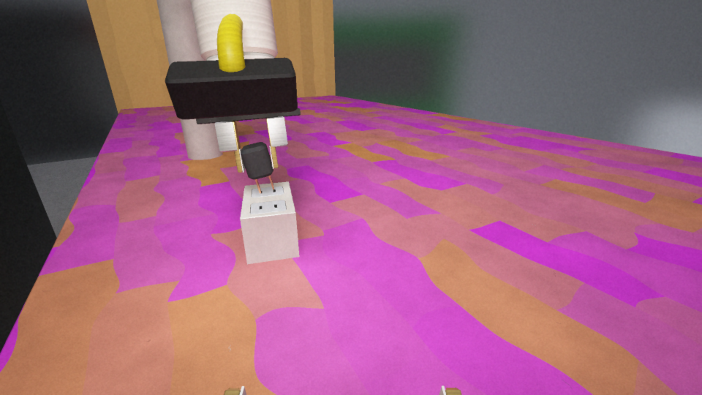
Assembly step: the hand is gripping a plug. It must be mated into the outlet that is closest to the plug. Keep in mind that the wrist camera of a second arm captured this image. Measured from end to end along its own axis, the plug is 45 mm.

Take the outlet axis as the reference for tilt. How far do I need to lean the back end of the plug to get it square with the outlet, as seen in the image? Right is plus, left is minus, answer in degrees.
10.3°
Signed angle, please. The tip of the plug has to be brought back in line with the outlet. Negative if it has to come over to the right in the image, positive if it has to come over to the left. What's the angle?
10.3°
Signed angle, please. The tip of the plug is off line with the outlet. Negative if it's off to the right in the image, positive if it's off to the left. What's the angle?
-10.3°
